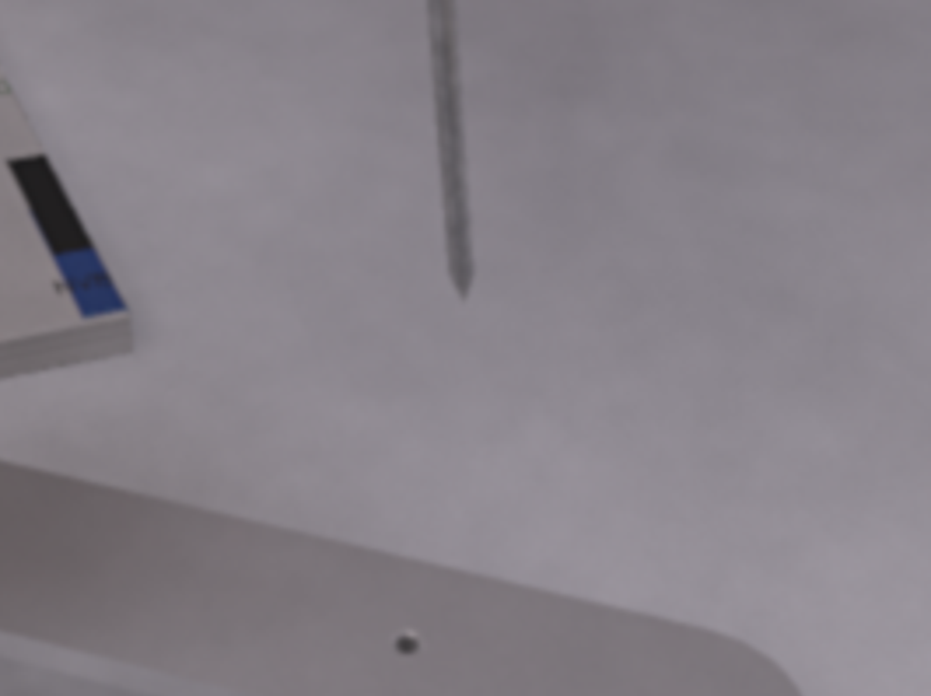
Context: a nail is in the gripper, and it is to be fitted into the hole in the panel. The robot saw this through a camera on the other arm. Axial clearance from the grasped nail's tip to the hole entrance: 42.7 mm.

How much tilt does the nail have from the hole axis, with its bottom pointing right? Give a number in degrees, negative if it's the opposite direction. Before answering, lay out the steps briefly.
Bottom at (463, 300)
20 mm back along its center line: (449, 111)
If it were straight, that would be at (491, 93)
The difference has a component of 39.5 px left
At about 12.88 px/mm, that's 39.5 / 12.88 = 3.1 mm
Its tail end leans asin(3.1 / 20) = 9° that way, so its bottom points right
Answer: 9
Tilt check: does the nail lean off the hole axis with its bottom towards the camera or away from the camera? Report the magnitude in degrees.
away, 8 degrees
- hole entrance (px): (407, 642)
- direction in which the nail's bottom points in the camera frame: [0.13, 0.59, 0.79]
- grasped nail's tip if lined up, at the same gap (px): (451, 303)
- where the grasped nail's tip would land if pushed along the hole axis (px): (417, 639)
